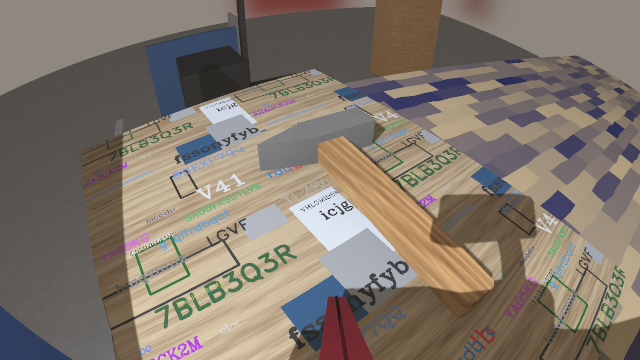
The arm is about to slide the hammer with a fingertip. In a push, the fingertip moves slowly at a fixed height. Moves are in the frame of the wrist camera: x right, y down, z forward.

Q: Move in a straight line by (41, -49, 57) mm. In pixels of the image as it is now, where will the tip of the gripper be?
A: (393, 200)

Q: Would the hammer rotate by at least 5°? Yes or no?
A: Yes

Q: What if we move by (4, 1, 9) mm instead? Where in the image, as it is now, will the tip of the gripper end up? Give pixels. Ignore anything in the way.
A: (342, 299)

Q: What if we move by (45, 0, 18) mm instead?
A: (412, 289)

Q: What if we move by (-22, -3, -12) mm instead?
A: (291, 307)
